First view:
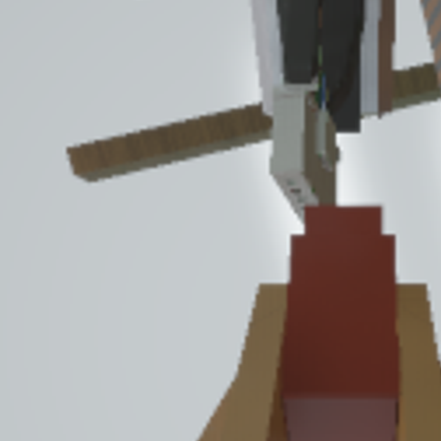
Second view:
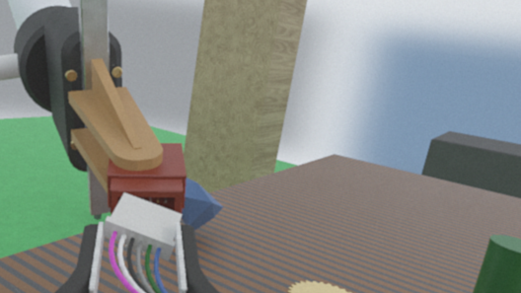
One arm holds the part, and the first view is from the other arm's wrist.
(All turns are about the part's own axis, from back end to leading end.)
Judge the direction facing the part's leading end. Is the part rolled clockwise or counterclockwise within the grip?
Counterclockwise
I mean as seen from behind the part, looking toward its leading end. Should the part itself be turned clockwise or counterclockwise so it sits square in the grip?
Counterclockwise
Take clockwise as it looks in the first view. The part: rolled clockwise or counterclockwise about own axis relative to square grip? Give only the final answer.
Counterclockwise
